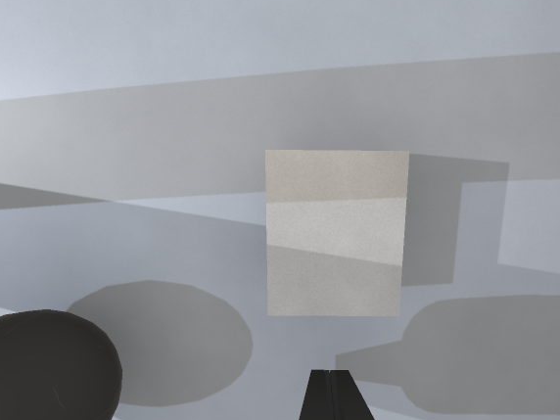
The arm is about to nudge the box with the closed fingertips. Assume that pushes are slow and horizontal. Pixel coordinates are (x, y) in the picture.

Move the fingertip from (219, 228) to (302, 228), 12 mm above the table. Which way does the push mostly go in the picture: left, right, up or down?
right

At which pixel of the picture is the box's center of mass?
(332, 228)

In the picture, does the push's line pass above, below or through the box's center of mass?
Through it

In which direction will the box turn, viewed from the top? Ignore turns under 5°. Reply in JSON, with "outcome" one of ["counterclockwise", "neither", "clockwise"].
{"outcome": "neither"}
